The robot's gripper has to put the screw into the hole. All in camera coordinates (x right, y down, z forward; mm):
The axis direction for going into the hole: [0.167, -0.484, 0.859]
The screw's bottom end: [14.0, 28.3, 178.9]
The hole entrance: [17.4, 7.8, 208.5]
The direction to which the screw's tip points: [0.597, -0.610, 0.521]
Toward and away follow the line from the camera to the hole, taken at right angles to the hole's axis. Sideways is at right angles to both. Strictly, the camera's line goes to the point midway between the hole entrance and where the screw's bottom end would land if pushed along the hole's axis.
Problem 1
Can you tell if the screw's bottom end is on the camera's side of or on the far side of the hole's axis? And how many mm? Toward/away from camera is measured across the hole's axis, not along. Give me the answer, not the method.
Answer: Far side, 3.0 mm
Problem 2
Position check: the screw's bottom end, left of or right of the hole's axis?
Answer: Right
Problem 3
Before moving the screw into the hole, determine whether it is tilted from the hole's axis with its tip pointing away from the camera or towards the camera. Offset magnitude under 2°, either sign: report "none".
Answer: Towards
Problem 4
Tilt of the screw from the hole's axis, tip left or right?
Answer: Right
